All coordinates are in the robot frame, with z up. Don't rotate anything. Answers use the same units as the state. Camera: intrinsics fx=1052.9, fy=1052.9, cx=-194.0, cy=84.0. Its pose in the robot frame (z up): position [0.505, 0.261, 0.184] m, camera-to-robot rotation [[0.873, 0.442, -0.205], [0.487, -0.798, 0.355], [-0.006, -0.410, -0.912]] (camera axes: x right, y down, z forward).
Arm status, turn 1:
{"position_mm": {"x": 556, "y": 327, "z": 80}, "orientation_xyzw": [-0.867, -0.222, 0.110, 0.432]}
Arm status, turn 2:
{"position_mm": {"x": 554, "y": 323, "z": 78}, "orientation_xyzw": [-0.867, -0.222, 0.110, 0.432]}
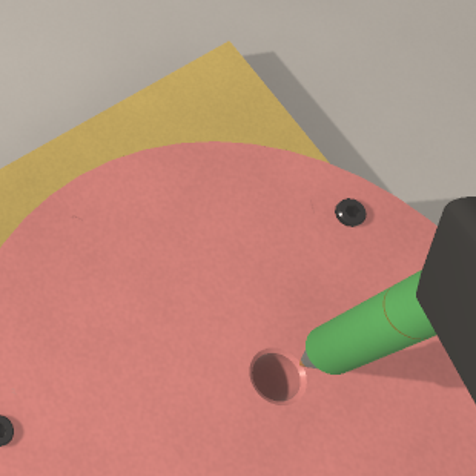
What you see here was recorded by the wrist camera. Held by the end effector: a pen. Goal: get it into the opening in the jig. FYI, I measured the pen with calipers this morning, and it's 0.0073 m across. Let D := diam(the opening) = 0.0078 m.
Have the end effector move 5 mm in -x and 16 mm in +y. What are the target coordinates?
{"x": 549, "y": 339, "z": 78}
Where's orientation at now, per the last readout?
[-0.867, -0.222, 0.110, 0.432]
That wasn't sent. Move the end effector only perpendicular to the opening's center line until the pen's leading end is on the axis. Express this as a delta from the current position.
{"x": -2, "y": -2, "z": 0}
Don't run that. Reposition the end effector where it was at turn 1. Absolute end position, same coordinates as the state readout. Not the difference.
{"x": 556, "y": 327, "z": 80}
